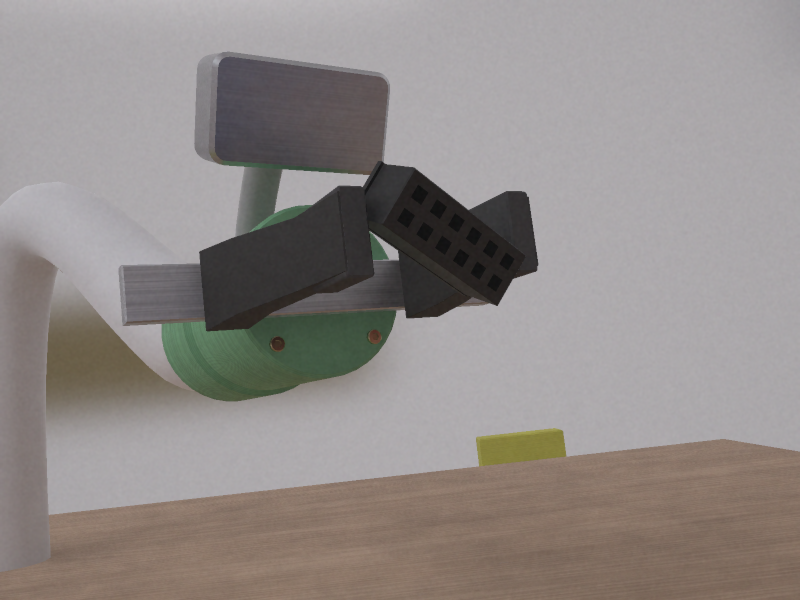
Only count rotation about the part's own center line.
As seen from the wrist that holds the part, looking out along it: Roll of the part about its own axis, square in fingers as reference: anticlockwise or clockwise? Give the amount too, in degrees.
31° anticlockwise
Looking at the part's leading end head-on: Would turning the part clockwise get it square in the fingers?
no
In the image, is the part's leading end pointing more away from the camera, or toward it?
toward
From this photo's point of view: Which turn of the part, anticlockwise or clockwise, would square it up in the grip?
anticlockwise
